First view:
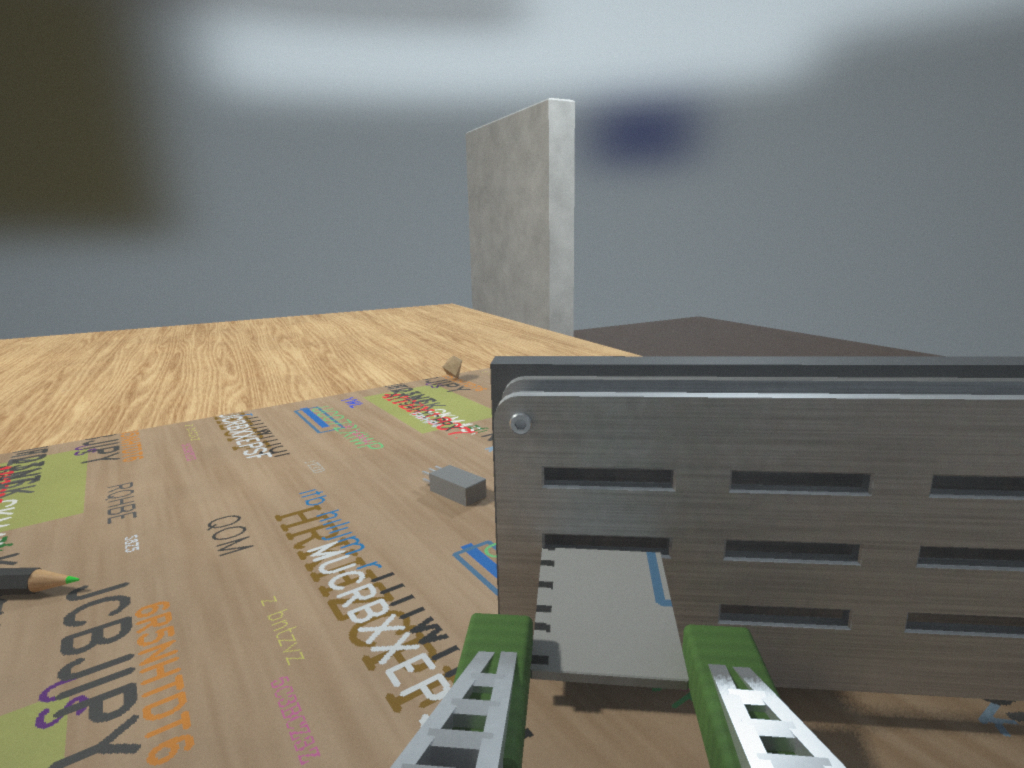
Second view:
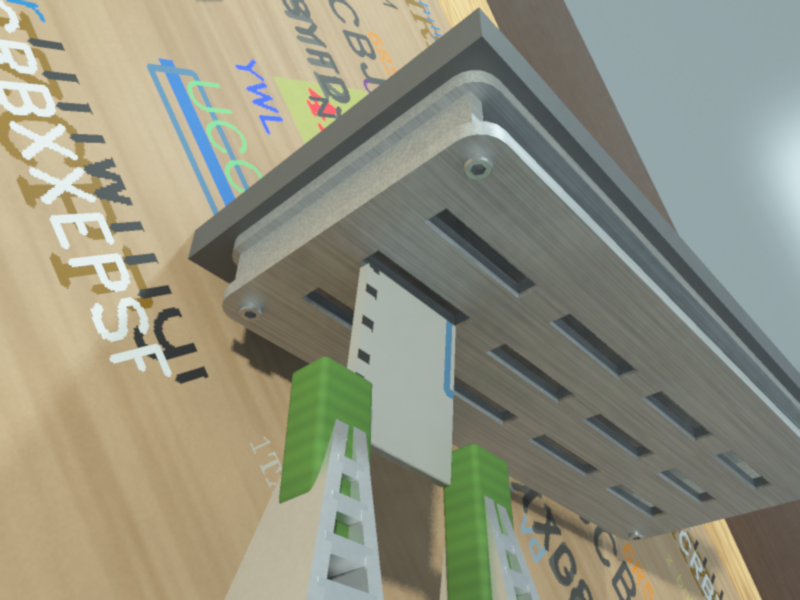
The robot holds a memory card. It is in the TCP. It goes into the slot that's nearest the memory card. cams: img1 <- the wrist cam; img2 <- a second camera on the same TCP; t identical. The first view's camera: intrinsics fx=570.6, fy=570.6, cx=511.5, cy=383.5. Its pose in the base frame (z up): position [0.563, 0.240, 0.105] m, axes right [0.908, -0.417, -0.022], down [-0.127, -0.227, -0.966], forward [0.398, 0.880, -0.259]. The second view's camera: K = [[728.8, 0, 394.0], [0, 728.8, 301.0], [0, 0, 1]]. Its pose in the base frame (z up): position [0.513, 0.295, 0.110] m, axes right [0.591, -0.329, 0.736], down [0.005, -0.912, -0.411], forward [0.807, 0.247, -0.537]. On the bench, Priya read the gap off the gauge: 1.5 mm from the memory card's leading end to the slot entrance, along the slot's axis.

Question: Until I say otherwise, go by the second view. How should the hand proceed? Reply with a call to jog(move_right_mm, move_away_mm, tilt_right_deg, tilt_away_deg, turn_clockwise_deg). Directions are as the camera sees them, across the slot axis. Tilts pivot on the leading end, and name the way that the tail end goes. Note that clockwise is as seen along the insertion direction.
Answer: jog(1.6, 0.3, 3, -2, 0)

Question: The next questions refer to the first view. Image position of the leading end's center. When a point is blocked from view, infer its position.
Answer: [600, 553]

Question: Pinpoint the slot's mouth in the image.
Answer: [606, 545]

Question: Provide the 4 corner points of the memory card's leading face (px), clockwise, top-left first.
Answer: [542, 546], [660, 552], [659, 560], [542, 555]

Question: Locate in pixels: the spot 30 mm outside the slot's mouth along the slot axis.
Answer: [617, 647]

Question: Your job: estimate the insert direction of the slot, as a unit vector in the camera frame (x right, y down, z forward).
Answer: [0.10, -0.26, 0.96]

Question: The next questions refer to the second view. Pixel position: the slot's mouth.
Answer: [418, 292]

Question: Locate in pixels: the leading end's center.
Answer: [410, 297]

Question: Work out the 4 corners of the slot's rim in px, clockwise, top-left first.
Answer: [362, 262], [378, 252], [470, 320], [454, 327]

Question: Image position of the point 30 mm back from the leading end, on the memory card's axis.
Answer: [398, 449]

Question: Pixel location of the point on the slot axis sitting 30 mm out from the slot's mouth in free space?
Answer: [419, 439]

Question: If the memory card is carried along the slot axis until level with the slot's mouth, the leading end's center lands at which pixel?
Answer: [410, 291]

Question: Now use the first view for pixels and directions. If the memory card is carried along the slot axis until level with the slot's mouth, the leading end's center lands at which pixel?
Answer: [600, 549]
